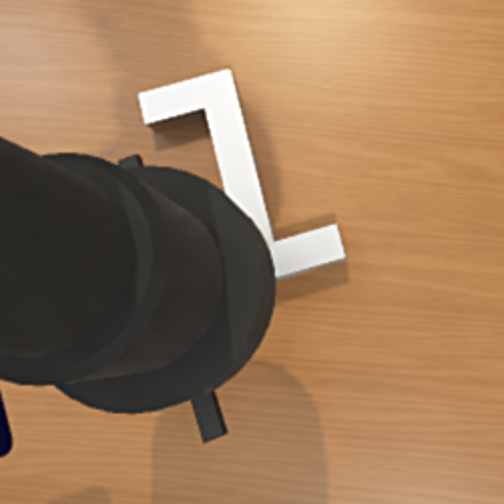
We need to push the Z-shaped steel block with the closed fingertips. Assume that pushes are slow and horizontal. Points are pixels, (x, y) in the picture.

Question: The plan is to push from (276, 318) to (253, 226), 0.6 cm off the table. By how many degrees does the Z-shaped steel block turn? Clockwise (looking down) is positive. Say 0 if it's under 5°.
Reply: 0
